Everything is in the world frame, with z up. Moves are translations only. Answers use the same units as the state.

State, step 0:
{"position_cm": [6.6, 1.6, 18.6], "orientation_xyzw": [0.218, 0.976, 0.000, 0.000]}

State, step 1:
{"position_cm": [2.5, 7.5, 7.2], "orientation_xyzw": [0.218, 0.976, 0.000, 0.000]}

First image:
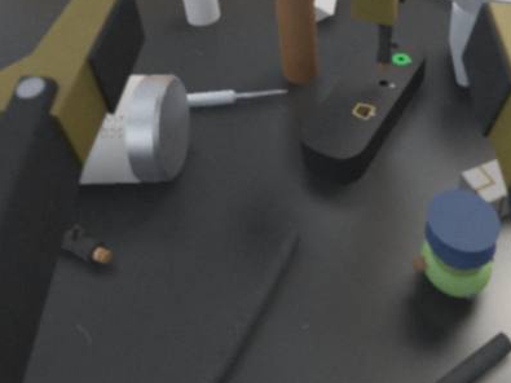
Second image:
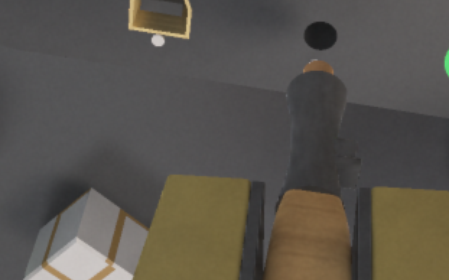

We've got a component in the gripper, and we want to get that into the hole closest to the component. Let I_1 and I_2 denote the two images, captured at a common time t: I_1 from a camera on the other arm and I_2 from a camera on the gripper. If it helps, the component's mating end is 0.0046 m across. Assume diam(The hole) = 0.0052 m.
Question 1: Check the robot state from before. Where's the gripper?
[2.5, 7.5, 7.2]
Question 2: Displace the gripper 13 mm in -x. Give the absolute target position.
[1.2, 7.5, 7.2]
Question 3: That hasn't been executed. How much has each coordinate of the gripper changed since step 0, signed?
[-4.1, 5.9, -11.4]
